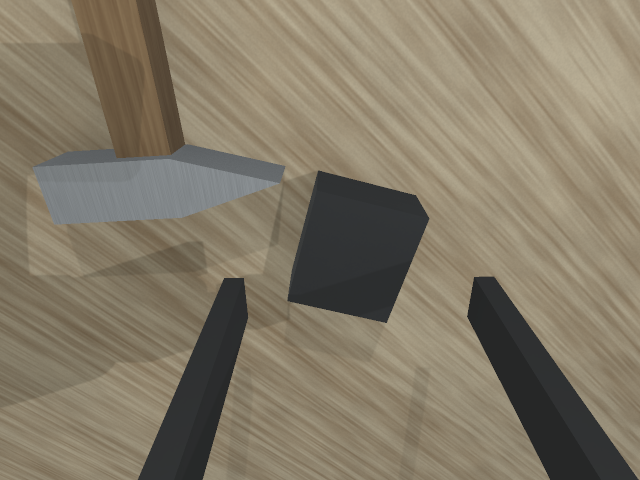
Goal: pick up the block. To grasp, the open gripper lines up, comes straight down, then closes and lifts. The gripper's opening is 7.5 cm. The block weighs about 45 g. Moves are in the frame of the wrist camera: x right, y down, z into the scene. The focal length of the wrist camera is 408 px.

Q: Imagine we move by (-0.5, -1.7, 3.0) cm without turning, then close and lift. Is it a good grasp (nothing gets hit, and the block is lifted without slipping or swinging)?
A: Yes

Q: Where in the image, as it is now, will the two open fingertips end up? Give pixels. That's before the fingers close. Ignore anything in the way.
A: (248, 246) and (431, 245)

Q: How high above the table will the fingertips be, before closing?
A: 1.1 cm

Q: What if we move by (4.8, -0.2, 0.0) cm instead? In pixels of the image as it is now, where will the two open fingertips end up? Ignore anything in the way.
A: (387, 291) and (613, 290)

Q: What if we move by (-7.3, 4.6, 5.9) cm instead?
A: (116, 376) and (271, 376)
